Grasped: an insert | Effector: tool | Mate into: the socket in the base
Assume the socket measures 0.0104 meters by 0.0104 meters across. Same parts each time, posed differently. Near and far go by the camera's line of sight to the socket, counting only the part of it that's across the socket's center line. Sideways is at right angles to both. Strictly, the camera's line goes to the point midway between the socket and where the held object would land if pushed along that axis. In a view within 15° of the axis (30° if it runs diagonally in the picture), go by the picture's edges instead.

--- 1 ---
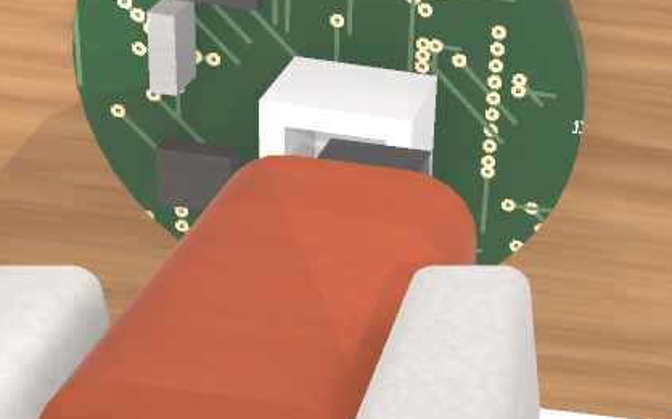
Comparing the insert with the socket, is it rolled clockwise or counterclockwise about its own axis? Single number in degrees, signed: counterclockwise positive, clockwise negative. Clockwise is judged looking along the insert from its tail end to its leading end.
1
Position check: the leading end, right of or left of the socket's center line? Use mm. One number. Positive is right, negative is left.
5
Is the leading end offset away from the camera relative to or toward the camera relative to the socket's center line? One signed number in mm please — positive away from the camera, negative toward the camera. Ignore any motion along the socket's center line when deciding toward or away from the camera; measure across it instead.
-4

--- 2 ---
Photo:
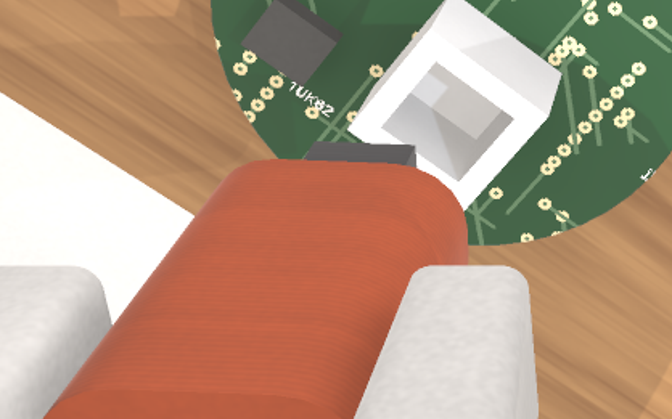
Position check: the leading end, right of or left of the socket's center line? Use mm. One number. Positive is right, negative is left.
-4
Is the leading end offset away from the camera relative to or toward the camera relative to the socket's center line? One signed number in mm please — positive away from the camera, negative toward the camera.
5

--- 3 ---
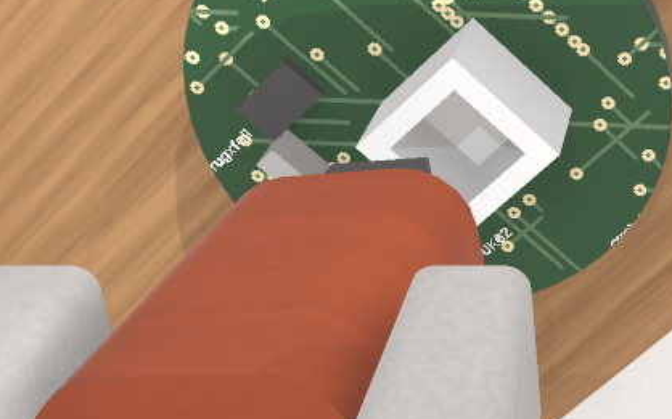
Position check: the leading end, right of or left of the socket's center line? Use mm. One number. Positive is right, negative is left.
-4
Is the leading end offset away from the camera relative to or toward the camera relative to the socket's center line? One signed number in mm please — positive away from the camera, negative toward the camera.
4

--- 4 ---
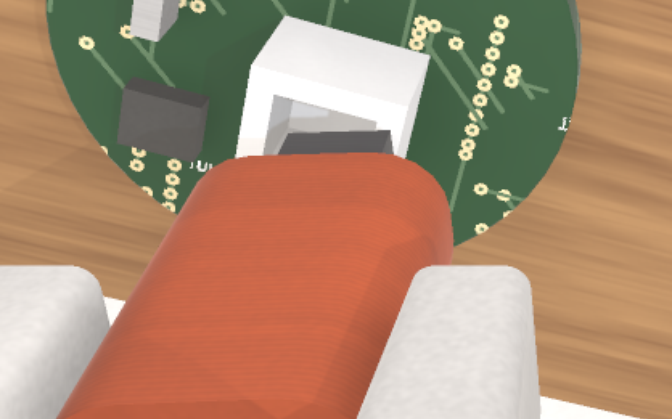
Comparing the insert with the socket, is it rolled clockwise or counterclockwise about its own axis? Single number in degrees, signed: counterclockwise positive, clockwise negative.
18
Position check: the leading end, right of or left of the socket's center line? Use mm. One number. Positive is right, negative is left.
4

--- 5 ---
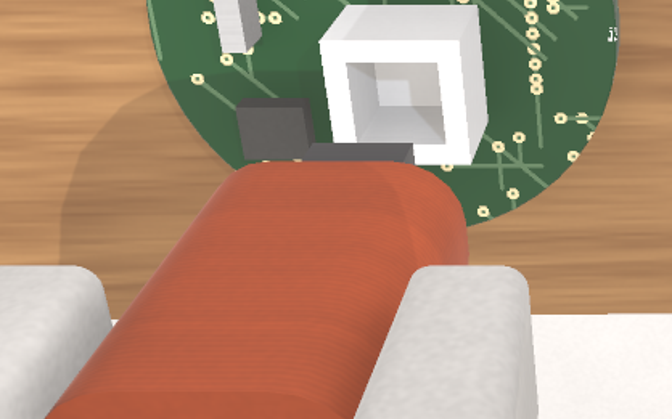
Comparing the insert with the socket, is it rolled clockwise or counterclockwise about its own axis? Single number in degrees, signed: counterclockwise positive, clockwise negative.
0
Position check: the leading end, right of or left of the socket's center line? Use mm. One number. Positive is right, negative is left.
2

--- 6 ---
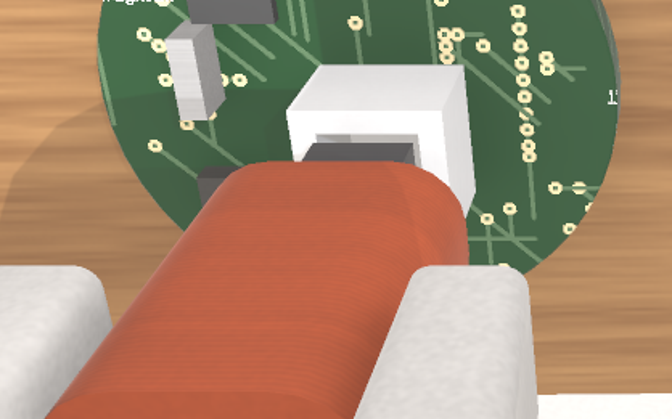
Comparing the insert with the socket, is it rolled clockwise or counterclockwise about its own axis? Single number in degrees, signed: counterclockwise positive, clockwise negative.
0
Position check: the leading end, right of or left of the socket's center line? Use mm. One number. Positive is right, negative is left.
0
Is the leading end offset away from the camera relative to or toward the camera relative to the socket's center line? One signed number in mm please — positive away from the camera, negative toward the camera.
0

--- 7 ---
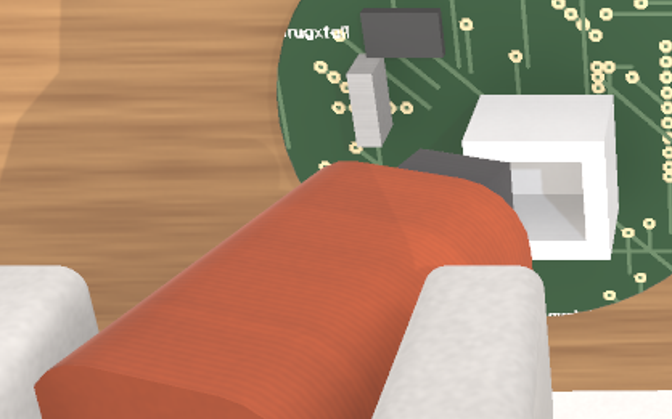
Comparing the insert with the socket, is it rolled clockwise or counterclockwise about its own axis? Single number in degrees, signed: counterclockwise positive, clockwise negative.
0
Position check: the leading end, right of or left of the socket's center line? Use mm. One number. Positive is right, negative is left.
-7
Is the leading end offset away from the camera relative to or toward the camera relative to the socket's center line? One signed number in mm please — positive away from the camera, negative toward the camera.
-6
